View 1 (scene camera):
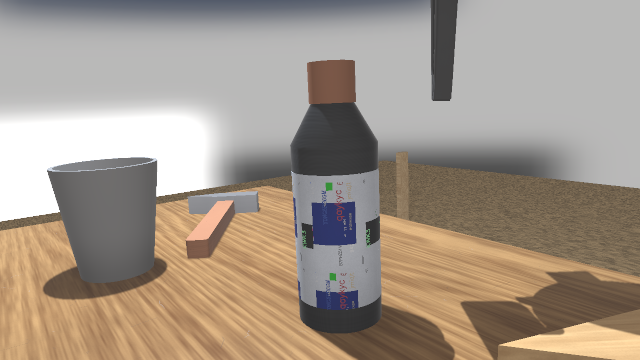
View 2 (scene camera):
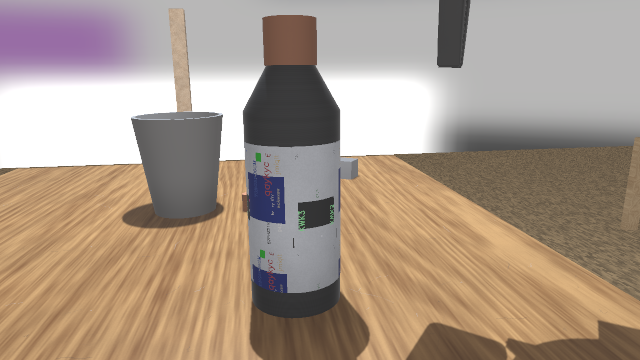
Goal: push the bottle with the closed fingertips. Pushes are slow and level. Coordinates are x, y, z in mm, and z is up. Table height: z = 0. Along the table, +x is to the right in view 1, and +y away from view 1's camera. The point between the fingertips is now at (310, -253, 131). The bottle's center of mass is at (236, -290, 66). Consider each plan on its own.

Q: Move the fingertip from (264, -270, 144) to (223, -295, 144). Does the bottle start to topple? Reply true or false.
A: true

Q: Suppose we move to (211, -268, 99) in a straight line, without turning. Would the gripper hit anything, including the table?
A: Yes
